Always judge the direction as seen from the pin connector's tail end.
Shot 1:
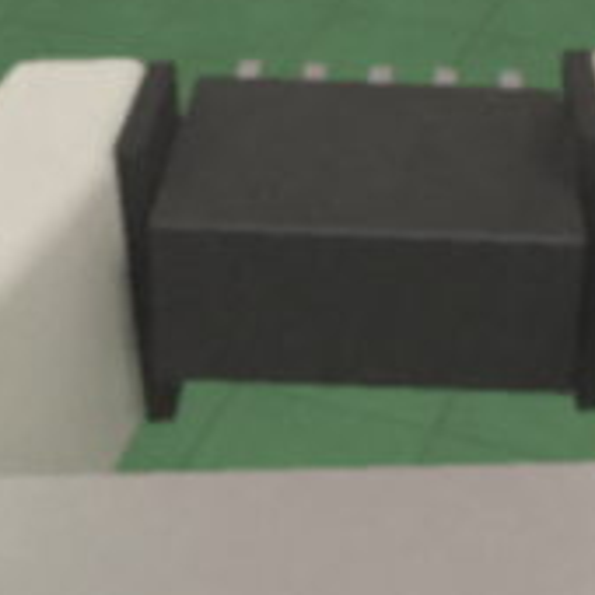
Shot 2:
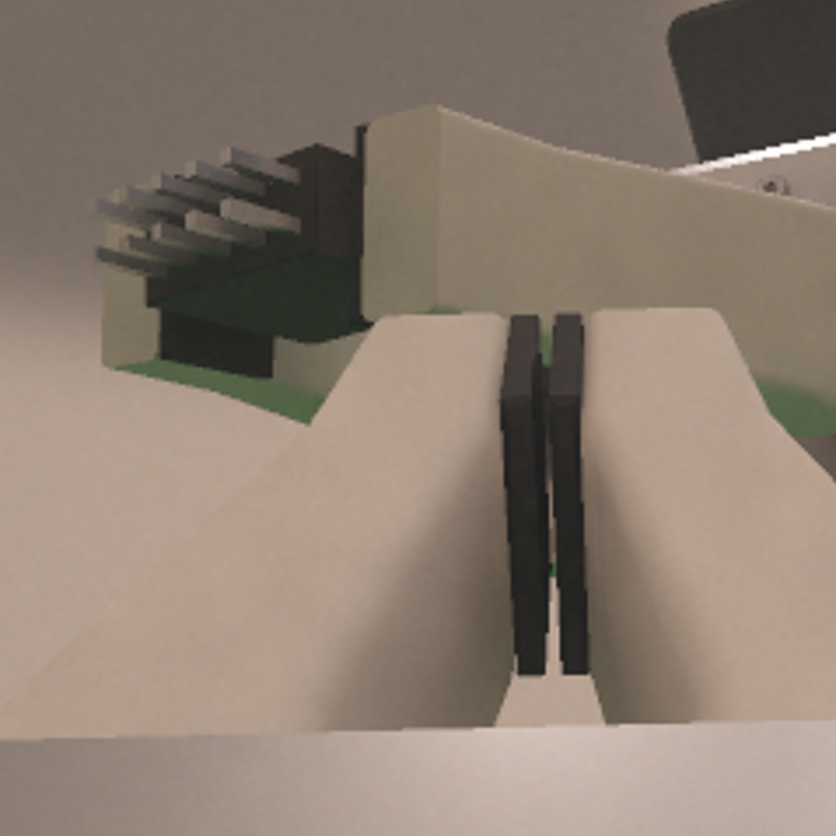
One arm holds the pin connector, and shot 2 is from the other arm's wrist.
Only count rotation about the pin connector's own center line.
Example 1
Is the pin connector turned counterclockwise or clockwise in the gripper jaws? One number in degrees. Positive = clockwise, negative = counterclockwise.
4.1
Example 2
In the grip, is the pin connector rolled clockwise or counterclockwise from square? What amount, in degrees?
Clockwise, 4.1°
